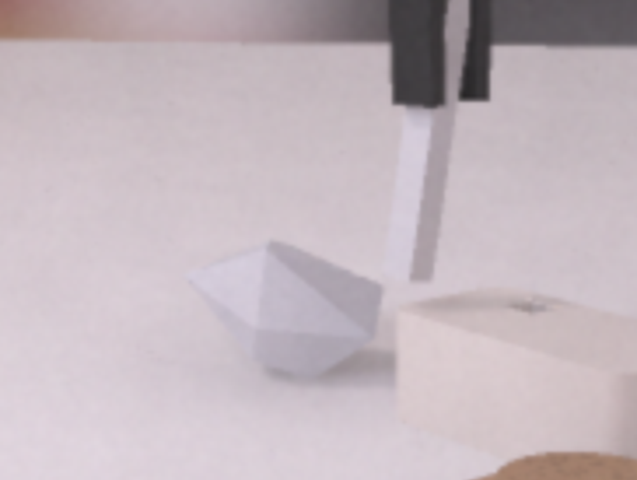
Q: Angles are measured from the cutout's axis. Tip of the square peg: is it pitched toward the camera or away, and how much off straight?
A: Toward, 7°
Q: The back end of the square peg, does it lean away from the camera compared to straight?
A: Yes
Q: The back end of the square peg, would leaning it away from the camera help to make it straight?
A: No
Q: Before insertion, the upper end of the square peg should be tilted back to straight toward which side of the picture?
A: Left
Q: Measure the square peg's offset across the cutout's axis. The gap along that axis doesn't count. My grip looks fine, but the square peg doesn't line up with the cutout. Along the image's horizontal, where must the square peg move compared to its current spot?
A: To the right of it.
